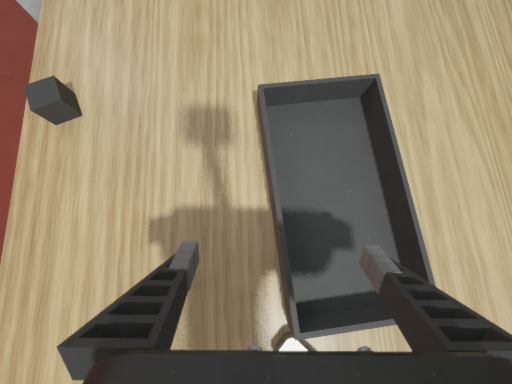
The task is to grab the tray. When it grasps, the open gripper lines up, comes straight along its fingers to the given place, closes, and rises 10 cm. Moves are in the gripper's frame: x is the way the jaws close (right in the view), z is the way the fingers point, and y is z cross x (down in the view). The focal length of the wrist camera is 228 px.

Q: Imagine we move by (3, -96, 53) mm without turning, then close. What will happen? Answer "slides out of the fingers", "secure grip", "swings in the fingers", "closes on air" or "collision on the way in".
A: closes on air

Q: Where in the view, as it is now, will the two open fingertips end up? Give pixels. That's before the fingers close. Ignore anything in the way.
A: (211, 79) and (361, 85)

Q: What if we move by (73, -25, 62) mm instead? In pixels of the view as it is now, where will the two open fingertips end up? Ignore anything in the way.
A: (302, 180) and (421, 183)

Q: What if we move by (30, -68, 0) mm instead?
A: (250, 138) and (448, 145)

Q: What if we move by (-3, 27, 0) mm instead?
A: (196, 284) and (346, 287)

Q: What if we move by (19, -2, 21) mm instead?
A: (233, 229) and (375, 233)

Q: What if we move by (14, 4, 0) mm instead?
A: (222, 257) and (381, 260)

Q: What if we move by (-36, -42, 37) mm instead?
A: (153, 164) and (298, 168)

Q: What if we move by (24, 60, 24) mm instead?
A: (240, 293) and (361, 295)
